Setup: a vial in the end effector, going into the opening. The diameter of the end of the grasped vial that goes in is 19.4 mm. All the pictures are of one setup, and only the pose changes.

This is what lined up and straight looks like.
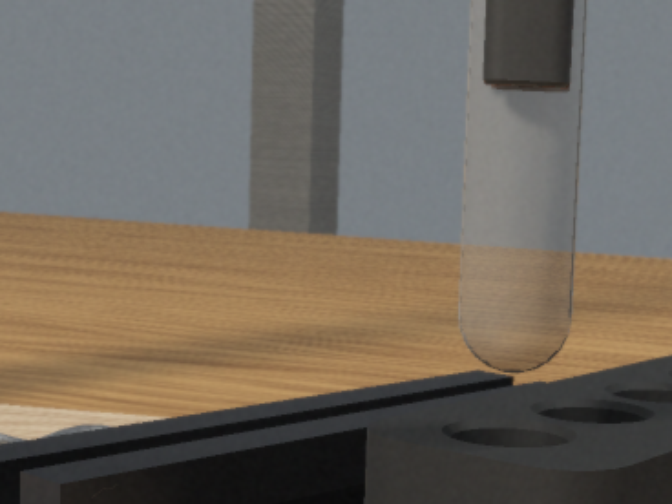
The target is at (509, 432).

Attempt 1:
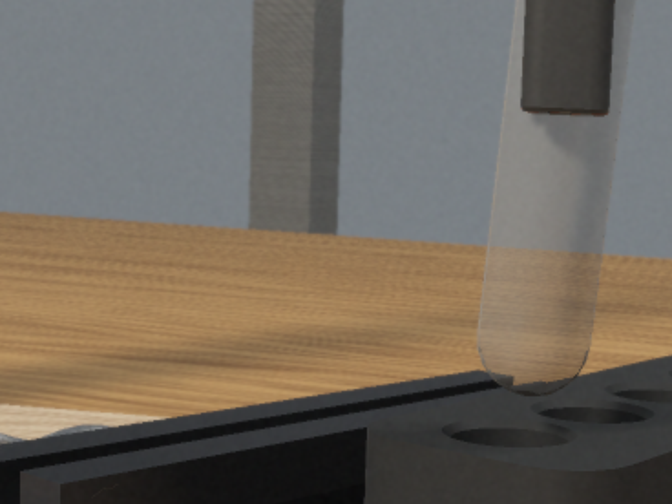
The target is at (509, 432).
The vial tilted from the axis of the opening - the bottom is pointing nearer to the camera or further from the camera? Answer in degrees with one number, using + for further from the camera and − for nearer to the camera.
4

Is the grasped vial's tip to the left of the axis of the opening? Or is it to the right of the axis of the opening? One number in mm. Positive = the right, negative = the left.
2.7

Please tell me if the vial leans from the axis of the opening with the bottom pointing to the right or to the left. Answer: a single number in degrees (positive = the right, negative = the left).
-4

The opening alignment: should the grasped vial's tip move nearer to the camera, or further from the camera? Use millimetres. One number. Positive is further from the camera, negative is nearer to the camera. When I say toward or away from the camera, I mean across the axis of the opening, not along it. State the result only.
0.0

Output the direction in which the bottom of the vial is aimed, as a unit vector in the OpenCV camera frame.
[-0.12, 0.97, 0.19]

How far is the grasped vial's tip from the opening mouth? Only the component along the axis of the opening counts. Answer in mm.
7.0 mm

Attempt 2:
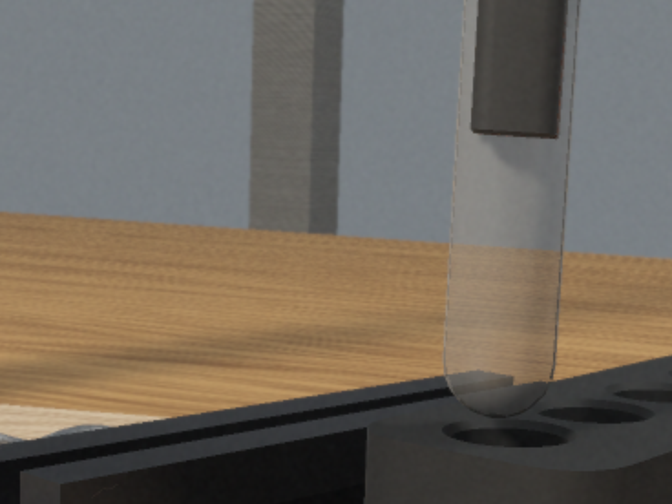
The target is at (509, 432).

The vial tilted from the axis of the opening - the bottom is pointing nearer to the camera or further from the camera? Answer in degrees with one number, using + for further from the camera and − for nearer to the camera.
0

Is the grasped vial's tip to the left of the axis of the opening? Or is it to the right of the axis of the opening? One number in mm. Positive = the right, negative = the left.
-2.5

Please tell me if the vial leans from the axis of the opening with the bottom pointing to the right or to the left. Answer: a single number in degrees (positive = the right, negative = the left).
-1

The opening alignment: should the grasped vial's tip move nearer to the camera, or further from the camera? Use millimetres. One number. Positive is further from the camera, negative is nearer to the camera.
-0.3

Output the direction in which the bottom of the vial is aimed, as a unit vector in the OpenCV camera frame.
[-0.06, 0.99, 0.12]

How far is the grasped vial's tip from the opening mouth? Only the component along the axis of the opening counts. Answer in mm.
2.7 mm

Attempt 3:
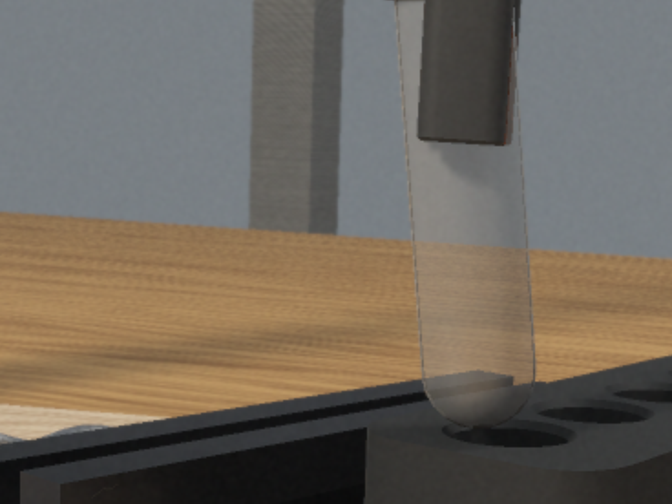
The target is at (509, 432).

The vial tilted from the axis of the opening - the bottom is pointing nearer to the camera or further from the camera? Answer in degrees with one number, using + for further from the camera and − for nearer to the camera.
0

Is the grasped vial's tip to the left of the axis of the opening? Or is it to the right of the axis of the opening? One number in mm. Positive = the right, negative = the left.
-4.7

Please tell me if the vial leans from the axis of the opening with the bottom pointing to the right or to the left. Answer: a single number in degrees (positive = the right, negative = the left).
6

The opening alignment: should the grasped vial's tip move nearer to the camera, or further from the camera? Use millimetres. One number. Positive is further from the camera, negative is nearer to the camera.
3.5

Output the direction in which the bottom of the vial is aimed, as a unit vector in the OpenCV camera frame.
[0.06, 0.99, 0.13]

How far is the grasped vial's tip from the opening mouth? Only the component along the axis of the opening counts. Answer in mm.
1.5 mm

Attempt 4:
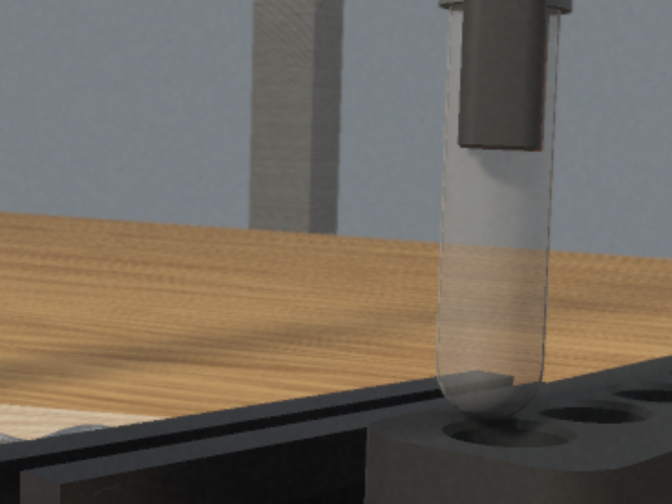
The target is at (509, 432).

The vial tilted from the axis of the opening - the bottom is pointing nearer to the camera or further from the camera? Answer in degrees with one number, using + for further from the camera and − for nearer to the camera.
-1

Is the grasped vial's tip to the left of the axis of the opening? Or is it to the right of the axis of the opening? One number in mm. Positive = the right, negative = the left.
-4.0

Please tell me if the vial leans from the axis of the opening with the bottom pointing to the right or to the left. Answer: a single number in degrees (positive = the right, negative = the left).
0

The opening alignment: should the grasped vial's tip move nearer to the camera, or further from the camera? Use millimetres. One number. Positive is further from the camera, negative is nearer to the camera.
-10.4

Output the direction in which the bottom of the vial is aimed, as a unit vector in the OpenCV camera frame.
[-0.04, 0.99, 0.11]

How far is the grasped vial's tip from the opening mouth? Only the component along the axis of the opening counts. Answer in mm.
0.2 mm

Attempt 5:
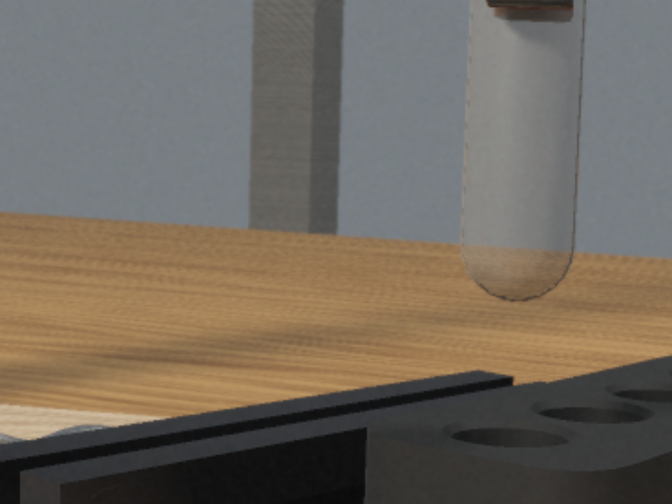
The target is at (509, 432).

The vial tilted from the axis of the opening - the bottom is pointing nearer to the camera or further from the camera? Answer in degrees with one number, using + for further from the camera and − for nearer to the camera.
-4

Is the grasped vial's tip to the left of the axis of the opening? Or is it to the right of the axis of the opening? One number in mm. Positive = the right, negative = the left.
-0.1

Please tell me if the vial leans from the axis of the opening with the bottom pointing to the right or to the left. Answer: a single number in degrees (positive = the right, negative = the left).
0

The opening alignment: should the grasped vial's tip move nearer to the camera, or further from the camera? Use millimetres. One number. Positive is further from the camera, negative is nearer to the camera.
2.1

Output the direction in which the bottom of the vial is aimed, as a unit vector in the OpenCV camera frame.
[-0.04, 1.00, 0.07]

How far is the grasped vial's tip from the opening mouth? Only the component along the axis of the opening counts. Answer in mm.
23.2 mm

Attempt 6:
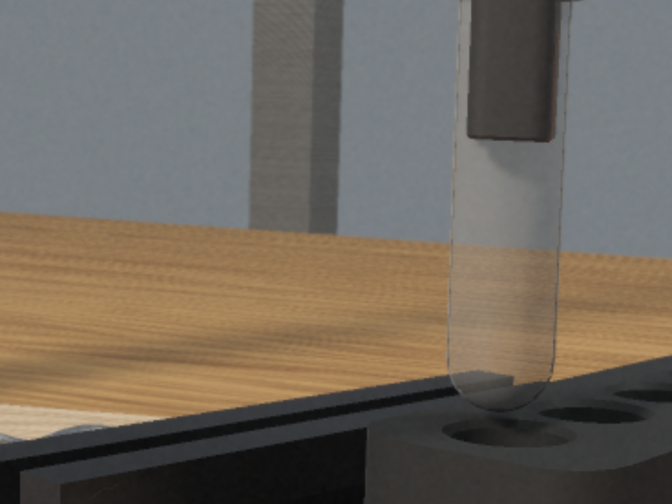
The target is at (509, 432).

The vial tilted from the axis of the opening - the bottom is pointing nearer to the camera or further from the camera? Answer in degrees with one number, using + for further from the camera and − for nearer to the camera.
1

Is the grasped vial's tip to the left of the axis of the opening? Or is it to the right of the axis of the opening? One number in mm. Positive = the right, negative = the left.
-2.2

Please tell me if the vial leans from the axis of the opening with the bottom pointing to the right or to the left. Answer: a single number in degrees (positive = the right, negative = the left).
0

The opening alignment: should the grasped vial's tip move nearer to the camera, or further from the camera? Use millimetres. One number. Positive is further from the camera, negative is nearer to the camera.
-8.6

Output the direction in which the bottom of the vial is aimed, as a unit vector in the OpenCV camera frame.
[-0.04, 0.99, 0.14]

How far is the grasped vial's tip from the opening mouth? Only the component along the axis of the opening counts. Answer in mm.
2.1 mm

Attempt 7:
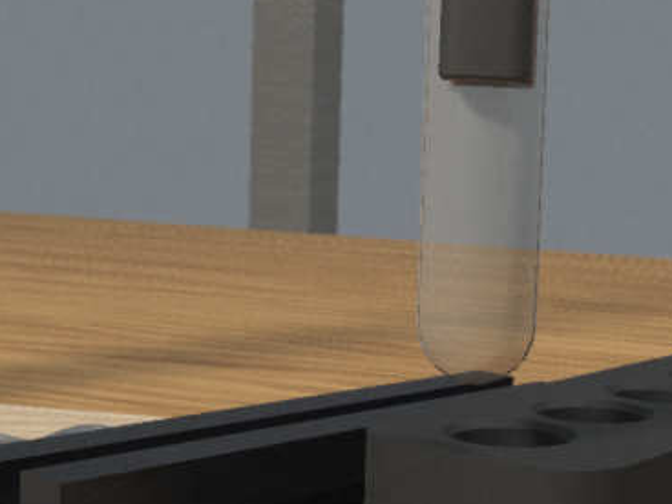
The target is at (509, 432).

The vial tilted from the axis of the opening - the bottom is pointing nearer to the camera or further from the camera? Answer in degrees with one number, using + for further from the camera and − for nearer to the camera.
0

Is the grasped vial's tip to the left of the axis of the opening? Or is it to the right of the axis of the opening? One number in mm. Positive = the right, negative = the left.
-6.3

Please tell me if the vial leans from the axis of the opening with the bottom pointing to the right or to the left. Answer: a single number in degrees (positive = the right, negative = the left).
0

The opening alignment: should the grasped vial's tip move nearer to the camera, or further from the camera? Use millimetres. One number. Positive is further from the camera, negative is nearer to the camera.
12.8

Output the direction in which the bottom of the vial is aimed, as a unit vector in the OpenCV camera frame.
[-0.04, 0.99, 0.12]

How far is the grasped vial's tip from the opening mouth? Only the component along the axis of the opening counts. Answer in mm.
10.8 mm
